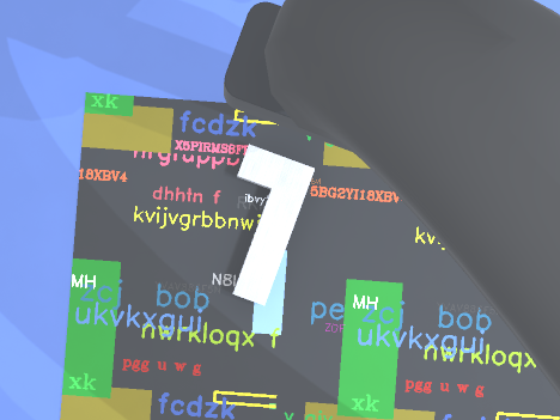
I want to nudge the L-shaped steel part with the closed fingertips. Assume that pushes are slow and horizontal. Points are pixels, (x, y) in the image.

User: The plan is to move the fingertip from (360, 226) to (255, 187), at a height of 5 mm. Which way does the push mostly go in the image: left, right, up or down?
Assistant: left

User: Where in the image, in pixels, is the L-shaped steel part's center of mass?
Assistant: (270, 218)

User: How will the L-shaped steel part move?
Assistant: It slides, and turns counterclockwise by about 40° (seen from above).
